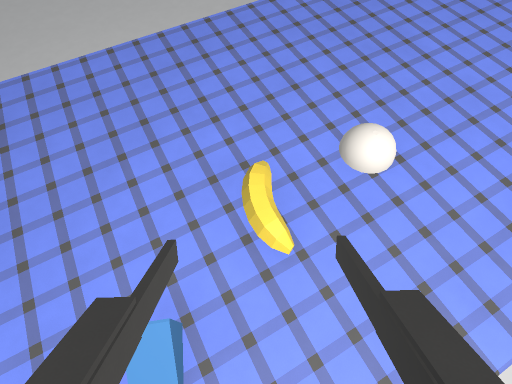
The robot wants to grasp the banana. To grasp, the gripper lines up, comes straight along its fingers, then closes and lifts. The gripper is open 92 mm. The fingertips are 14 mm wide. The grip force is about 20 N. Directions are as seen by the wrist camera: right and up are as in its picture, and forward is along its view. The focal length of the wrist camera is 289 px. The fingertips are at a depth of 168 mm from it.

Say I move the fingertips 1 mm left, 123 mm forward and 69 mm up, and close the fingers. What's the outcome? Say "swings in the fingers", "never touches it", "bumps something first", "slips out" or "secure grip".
never touches it

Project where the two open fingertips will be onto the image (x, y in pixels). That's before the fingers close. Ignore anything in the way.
(210, 156) and (301, 154)

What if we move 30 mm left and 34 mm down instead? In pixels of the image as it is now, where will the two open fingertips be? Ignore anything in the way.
(126, 308) and (284, 304)

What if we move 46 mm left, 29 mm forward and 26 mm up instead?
(122, 203) and (257, 199)

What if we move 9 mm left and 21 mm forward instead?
(172, 243) and (312, 240)

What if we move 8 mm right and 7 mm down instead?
(191, 262) and (349, 258)
